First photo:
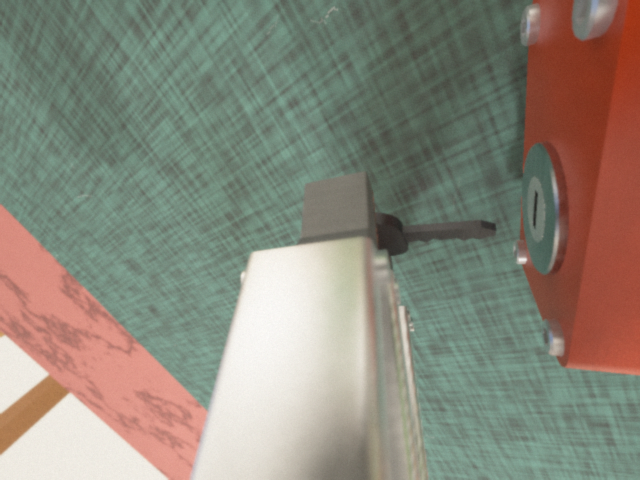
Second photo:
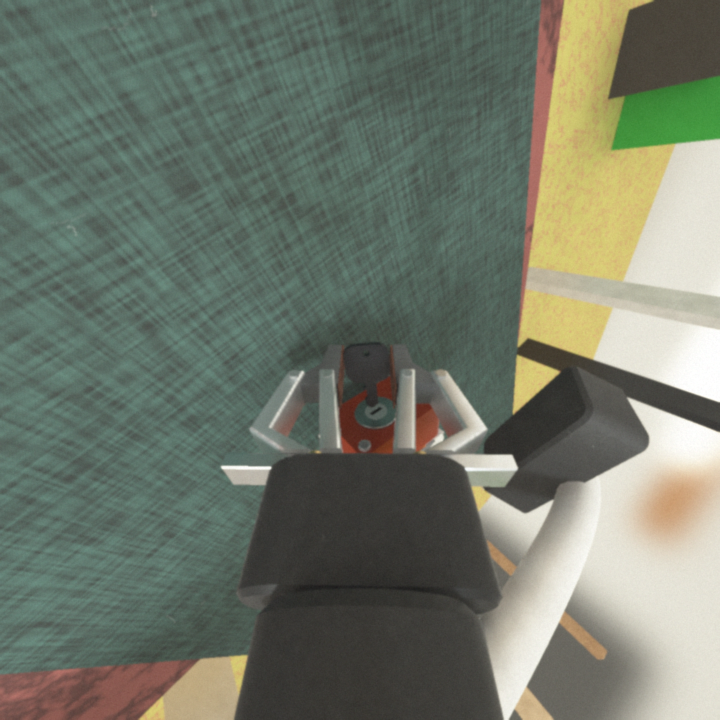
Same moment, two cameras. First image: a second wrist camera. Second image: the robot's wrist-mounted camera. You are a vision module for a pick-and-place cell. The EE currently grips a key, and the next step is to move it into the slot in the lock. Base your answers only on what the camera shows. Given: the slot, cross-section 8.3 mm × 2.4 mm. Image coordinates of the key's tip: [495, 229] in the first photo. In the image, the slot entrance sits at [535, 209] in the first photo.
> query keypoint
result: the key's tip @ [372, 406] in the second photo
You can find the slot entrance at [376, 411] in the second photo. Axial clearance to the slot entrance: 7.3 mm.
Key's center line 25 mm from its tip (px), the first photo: [382, 236]
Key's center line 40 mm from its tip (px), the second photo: [365, 349]
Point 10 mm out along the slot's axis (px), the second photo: [374, 399]
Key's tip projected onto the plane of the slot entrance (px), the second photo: [373, 414]
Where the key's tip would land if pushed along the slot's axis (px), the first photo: [536, 226]
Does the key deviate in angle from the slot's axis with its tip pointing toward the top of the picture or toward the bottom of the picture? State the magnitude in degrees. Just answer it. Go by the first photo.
0°
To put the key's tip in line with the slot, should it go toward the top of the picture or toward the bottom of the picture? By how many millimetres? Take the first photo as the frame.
Up, 4 mm
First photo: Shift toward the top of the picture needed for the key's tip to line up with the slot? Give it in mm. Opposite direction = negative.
+4
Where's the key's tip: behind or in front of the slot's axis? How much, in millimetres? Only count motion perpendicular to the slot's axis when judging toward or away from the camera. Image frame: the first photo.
0 mm
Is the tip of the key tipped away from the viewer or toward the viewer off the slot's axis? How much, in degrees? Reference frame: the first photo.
0°
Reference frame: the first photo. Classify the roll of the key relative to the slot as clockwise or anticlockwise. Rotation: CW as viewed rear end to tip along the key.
Clockwise
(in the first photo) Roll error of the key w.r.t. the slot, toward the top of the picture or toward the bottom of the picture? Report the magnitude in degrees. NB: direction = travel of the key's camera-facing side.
Down, 39°
